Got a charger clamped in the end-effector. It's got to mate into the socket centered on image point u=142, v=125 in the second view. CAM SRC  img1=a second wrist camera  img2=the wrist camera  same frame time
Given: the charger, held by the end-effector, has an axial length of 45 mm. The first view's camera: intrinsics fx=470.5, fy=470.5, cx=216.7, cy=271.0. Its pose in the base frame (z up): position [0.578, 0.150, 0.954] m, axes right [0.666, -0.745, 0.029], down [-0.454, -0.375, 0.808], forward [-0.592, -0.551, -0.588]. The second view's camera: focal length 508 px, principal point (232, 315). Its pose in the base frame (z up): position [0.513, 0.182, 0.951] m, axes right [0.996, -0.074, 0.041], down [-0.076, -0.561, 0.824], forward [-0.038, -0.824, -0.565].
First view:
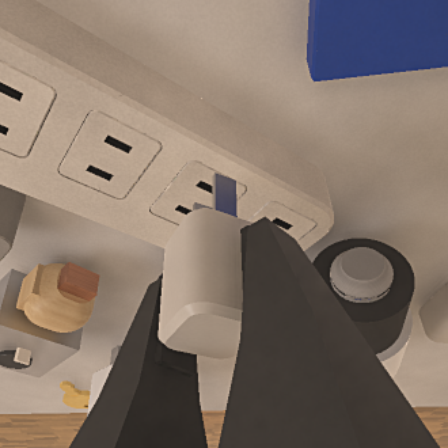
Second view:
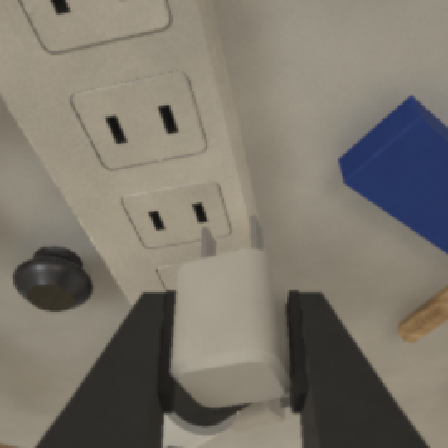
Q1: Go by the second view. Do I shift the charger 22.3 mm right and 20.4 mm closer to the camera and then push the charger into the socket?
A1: Not yet. That move goes the wrong way. Tilt the charger's back end 2 deg right, pivoting on its tip. Roll it 8 deg clockwise, as seen from its back end. Shift the charger 22.3 mm left and 20.4 mm closer to the camera. Then guide it straight in.

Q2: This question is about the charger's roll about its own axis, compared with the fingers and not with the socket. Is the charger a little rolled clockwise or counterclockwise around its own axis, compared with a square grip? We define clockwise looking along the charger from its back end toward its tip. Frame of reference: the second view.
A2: Counterclockwise
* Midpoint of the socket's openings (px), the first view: (108, 159)
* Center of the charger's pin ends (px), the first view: (213, 192)
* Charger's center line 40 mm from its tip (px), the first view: (213, 319)
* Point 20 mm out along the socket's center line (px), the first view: (100, 209)
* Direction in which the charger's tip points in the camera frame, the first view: [0.00, -0.83, 0.56]
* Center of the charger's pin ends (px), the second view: (232, 228)
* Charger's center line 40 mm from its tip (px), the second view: (232, 365)
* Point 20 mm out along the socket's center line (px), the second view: (136, 182)
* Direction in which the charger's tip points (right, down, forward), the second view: [0.00, -0.83, 0.56]
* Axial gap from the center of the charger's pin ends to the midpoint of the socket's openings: 12.8 mm
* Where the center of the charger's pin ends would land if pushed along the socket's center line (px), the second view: (230, 194)
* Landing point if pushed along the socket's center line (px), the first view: (212, 161)

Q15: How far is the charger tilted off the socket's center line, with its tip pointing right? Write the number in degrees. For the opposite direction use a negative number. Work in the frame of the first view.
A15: 1

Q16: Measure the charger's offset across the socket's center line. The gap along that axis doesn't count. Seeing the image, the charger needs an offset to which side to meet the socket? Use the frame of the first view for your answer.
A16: The left

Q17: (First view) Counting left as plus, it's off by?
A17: -30.0 mm
